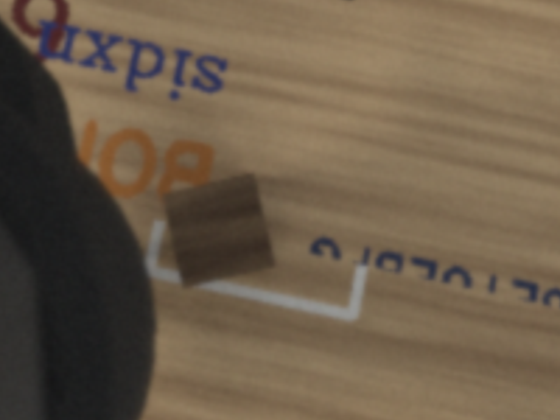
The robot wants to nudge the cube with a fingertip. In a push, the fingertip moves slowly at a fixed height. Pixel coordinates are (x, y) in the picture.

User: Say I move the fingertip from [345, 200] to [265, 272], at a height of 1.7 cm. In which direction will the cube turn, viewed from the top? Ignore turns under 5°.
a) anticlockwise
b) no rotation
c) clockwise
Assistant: c
